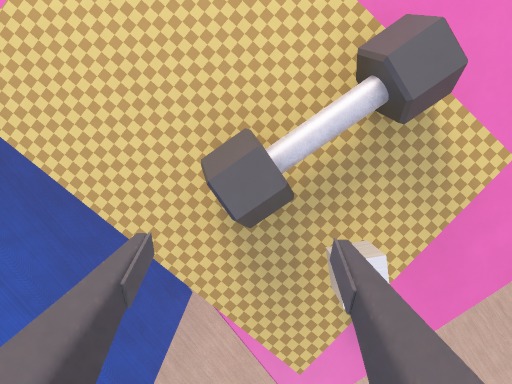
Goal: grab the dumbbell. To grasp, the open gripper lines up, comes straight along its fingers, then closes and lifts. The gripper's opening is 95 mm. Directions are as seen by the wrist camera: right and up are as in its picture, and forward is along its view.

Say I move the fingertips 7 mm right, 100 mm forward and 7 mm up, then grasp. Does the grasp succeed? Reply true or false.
false

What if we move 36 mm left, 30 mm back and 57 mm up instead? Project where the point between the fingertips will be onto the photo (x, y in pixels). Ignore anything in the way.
(155, 127)

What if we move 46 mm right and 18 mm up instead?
(329, 212)

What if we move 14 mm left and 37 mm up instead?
(216, 176)

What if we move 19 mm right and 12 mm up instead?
(278, 223)
